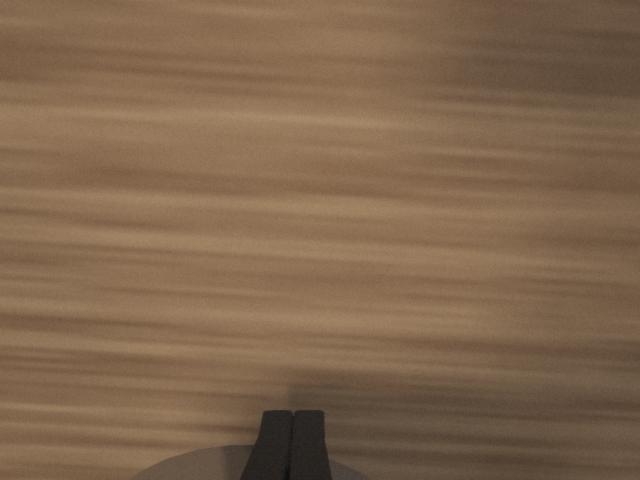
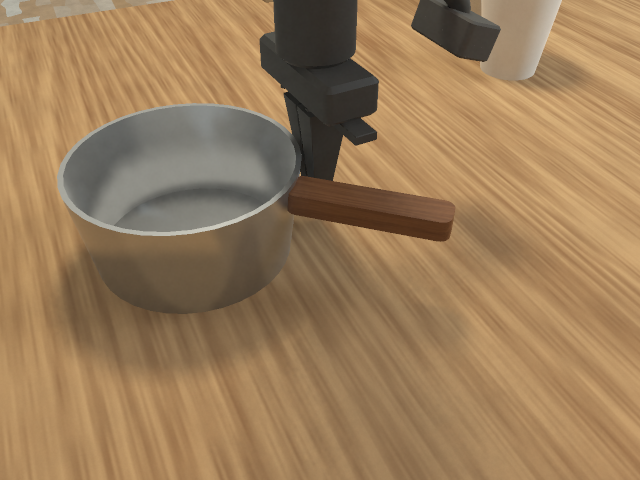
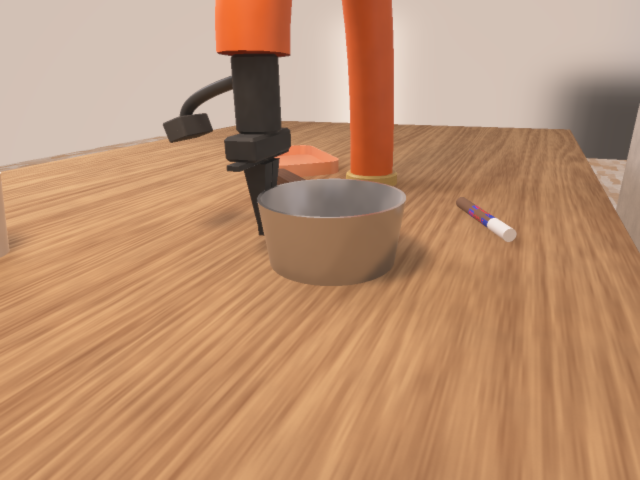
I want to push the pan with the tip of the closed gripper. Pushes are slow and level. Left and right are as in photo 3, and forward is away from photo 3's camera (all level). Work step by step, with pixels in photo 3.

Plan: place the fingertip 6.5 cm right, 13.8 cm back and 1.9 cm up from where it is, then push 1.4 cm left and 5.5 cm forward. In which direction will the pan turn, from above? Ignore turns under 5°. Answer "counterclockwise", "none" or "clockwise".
Center of mass: [329, 234]
Path: [321, 266] to [307, 243]
Looking along the push, its line passes 3.2 cm left of the center of mass.
Pushing on the left turns it clockwise.
Answer: clockwise
